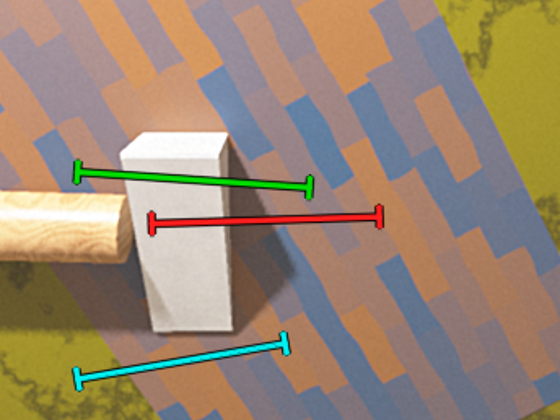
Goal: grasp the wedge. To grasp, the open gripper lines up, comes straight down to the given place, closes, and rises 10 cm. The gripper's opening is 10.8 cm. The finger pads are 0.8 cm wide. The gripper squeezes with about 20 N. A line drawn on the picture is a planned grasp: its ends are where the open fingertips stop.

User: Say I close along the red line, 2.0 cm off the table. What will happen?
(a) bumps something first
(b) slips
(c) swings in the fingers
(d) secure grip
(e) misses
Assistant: a
